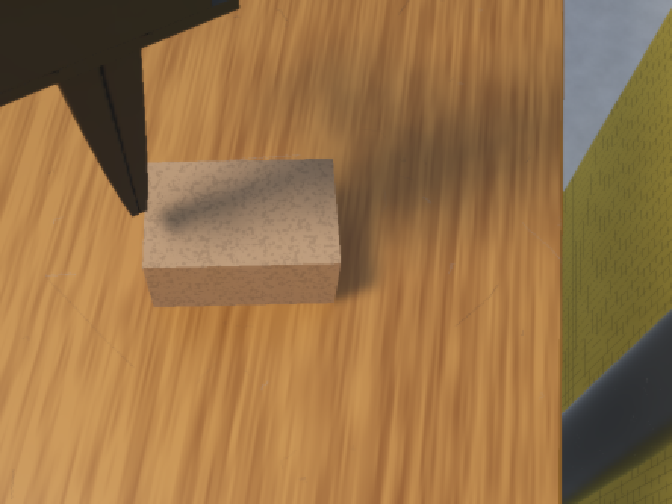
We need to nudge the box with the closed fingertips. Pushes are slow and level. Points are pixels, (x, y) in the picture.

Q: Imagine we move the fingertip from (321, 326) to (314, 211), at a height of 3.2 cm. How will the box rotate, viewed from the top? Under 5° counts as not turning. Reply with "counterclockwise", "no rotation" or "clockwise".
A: counterclockwise
